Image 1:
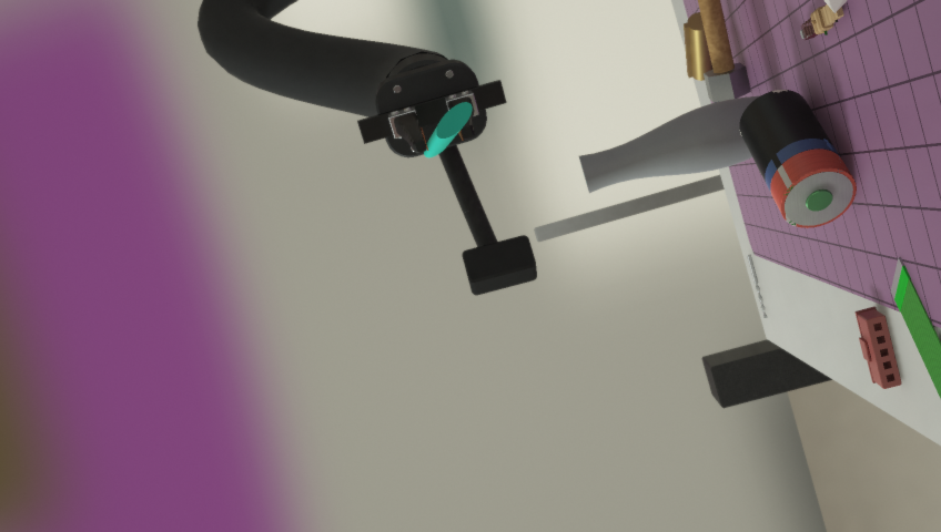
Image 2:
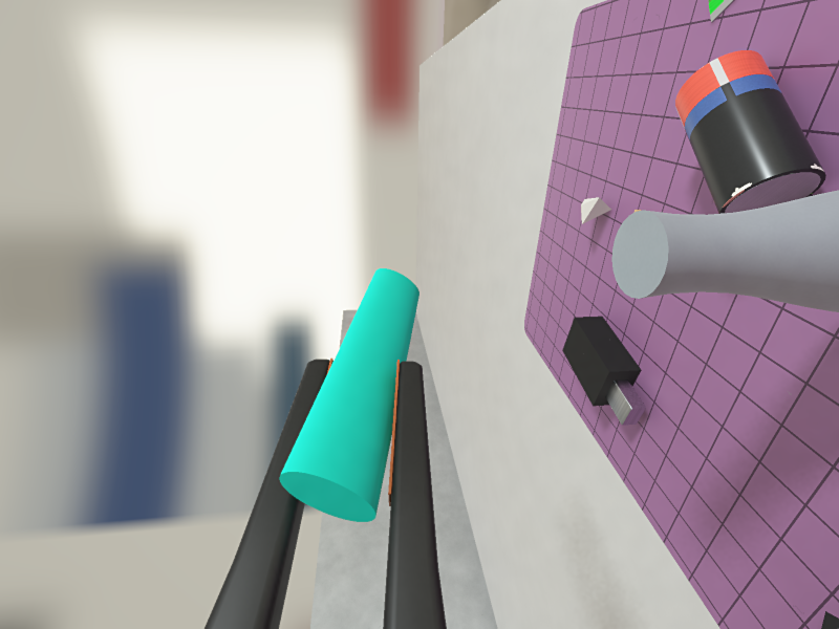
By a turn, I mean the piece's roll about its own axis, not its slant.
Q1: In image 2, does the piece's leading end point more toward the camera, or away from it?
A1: away
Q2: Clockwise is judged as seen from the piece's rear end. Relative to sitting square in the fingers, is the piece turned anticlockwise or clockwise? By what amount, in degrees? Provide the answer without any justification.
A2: 30° clockwise
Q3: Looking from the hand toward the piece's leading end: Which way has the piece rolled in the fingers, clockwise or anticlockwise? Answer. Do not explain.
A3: clockwise
